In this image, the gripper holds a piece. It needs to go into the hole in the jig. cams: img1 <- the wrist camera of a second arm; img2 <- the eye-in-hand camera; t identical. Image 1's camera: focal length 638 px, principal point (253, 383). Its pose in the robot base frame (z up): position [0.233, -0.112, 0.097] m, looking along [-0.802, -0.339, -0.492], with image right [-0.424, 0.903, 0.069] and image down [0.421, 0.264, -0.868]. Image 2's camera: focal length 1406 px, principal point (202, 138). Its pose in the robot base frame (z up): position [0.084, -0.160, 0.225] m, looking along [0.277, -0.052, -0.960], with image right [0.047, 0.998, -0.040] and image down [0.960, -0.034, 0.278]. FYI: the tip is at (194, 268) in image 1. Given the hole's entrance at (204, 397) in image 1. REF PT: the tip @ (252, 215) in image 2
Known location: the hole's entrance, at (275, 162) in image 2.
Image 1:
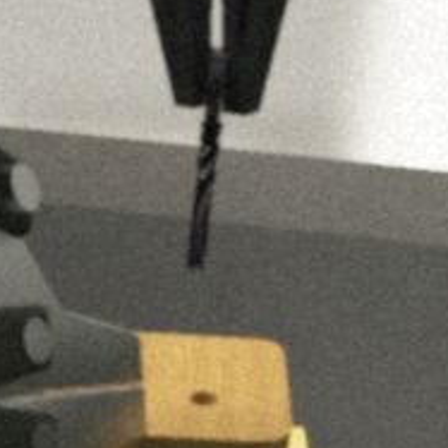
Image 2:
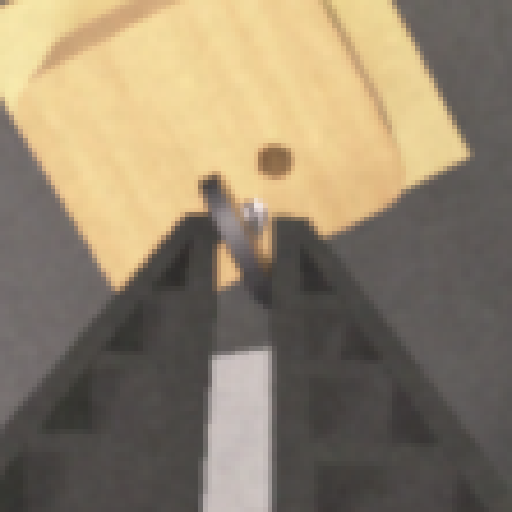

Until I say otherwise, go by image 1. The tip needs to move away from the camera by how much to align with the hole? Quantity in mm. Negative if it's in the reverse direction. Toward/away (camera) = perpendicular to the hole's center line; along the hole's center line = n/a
-2.2

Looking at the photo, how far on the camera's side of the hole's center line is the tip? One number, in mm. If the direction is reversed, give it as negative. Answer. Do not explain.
-2.2

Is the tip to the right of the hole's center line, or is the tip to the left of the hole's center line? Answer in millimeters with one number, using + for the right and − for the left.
-2.3

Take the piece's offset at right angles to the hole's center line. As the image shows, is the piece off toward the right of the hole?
No

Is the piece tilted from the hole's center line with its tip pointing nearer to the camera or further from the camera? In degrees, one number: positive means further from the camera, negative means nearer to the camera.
-13

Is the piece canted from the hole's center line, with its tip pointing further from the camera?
no

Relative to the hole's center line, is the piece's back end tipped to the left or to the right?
right

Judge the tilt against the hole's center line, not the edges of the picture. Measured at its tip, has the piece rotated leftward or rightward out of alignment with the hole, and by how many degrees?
Leftward, 5°

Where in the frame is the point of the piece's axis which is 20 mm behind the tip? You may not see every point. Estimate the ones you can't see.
(209, 144)

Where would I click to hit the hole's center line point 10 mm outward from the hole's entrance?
(205, 350)

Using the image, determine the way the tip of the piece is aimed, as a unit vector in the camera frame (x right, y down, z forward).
[-0.14, 0.95, 0.28]

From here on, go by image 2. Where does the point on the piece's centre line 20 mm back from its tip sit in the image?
(244, 232)

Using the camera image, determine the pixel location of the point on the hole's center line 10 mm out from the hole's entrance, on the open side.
(276, 184)

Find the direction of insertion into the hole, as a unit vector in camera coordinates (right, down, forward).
[0.04, -0.28, 0.96]

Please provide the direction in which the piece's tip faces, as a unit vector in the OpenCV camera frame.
[0.08, -0.04, 1.00]

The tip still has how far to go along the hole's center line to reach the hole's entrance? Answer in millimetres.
24.5 mm

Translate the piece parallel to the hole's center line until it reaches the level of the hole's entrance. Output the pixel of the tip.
(253, 157)

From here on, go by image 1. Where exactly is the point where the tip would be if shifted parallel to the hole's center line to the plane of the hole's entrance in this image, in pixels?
(191, 391)

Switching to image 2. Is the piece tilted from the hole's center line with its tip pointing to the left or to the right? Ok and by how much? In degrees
2° right

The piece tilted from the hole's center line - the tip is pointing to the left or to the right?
right

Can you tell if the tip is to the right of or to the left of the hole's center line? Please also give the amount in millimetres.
3.1 mm left

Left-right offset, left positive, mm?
3.1 mm

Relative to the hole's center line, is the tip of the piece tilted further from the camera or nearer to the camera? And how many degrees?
14° further

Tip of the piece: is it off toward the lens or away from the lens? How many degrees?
Away from the lens, 14°
